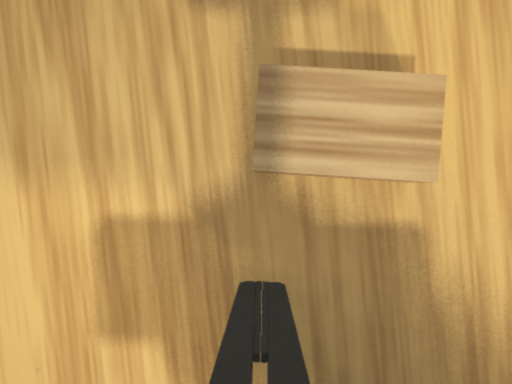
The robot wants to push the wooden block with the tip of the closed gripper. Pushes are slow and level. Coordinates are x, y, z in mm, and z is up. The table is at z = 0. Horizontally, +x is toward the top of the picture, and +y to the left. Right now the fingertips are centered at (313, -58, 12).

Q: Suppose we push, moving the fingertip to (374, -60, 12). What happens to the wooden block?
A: It slides, and turns clockwise by about 20° (seen from above).
